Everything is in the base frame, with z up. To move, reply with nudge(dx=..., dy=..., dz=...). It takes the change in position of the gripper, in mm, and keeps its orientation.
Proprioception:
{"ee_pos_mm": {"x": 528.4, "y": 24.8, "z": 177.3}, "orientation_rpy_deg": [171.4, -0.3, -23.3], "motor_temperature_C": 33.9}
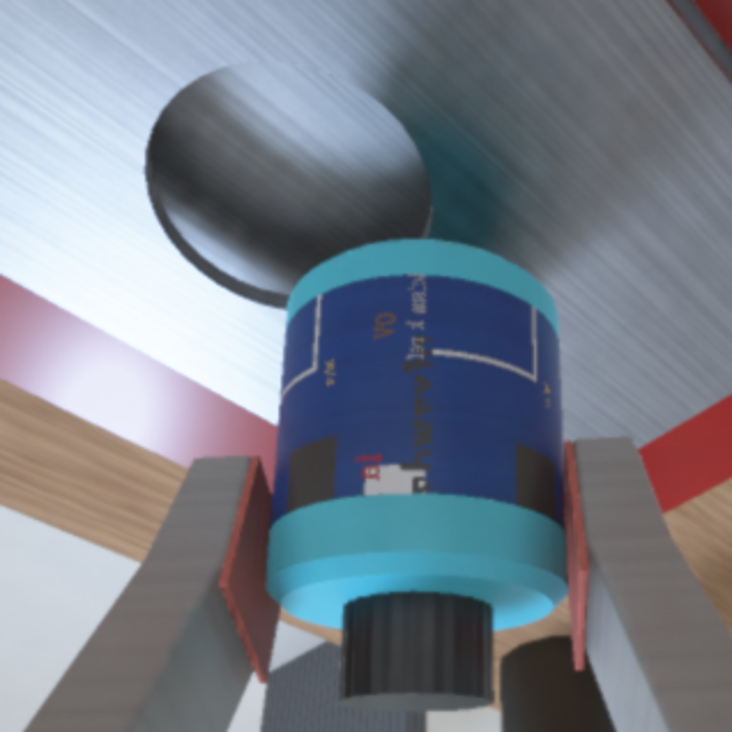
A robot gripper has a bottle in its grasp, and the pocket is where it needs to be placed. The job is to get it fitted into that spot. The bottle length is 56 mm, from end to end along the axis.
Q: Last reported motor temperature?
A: 33.9 C
